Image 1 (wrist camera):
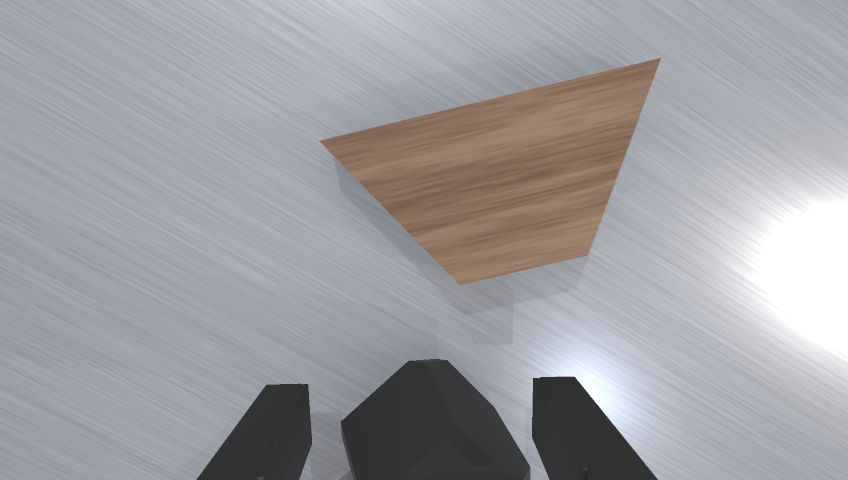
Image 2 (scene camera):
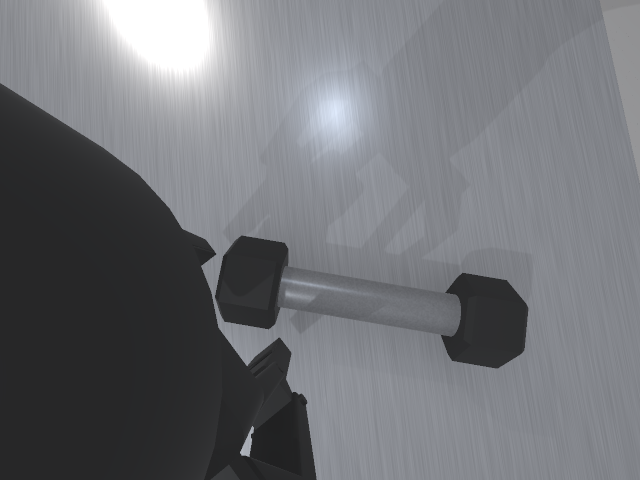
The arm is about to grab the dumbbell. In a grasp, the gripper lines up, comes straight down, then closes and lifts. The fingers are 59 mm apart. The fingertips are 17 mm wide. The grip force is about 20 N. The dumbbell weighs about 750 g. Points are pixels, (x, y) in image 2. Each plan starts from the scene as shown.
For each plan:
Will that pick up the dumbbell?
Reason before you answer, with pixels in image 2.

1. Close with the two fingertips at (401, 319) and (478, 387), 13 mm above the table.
Way in: a finger hits the dumbbell at (418, 310).
Answer: No.

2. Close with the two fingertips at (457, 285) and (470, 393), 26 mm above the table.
Way in: a finger hits the dumbbell at (470, 285).
Answer: No.
